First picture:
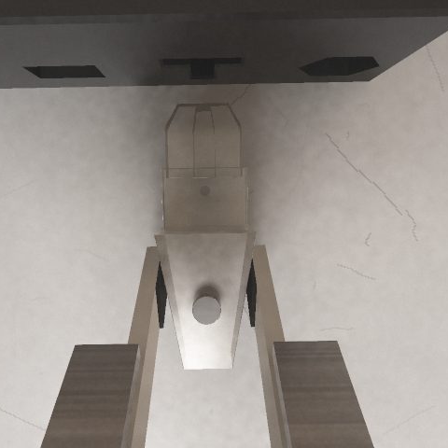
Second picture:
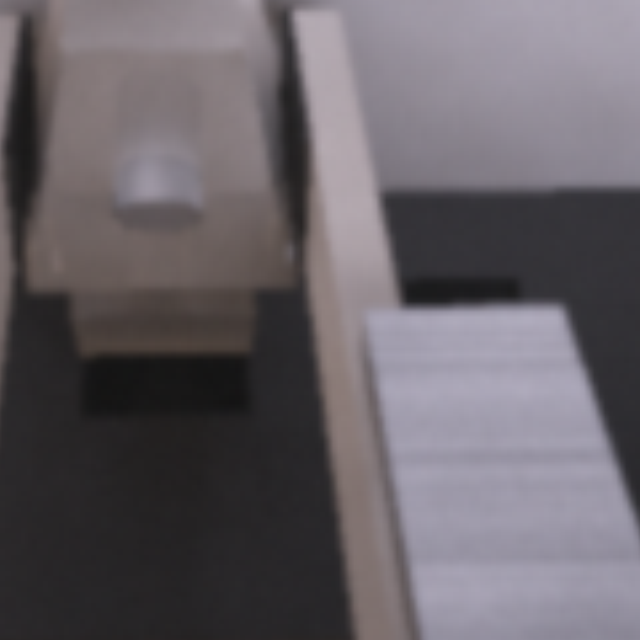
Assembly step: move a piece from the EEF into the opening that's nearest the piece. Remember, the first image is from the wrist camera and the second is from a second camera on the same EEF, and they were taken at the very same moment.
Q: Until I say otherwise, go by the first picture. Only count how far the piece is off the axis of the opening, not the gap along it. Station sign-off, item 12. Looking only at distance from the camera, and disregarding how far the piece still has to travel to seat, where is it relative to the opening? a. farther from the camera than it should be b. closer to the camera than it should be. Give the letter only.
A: a
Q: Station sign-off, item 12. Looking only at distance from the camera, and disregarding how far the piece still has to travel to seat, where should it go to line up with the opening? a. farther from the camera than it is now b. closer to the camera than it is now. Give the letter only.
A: b
